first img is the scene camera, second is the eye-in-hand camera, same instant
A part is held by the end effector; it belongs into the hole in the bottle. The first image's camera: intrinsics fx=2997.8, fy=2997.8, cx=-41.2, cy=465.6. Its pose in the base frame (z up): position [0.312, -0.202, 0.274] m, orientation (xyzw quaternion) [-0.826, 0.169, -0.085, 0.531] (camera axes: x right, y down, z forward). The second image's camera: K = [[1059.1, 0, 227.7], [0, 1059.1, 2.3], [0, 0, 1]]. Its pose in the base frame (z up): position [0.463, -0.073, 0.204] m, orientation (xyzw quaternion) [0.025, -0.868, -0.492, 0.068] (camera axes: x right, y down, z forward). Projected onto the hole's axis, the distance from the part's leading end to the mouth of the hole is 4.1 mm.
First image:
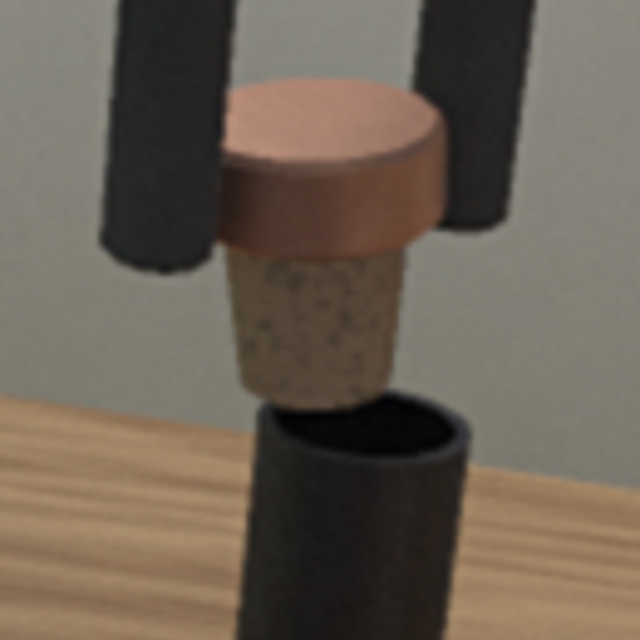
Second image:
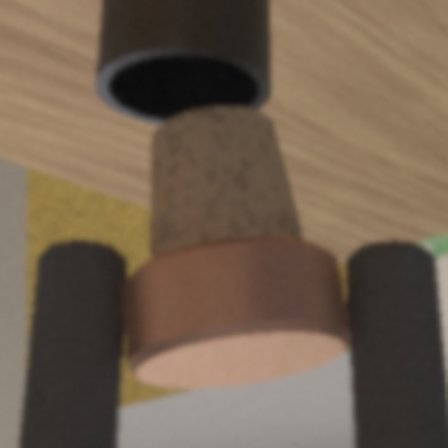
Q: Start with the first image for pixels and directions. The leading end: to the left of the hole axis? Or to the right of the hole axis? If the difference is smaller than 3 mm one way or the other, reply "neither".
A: left
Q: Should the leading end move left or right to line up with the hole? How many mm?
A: 5.5 mm right
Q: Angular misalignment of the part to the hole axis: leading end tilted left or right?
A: right
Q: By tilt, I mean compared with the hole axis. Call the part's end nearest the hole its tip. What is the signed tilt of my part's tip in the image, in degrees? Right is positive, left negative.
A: 6°
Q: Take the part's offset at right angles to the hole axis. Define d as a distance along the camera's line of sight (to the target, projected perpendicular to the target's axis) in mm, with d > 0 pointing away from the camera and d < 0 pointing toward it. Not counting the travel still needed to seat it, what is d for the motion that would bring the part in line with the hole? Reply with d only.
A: -1.2
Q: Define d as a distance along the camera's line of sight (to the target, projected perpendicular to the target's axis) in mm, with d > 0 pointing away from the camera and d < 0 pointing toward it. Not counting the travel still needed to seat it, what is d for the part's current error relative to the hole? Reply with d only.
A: 1.2
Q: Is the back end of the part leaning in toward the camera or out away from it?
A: toward
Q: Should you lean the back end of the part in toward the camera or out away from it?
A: away
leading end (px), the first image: (315, 376)
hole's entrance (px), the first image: (364, 422)
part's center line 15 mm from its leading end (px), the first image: (315, 240)
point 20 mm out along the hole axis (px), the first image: (385, 237)
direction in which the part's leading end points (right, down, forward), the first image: [0.05, 0.89, 0.45]
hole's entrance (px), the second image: (183, 90)
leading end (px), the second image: (213, 134)
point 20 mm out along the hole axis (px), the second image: (178, 246)
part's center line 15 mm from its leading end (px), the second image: (227, 249)
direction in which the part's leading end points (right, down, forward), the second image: [-0.12, -0.85, 0.52]
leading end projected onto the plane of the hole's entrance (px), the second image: (213, 105)
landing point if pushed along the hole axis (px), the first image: (311, 412)
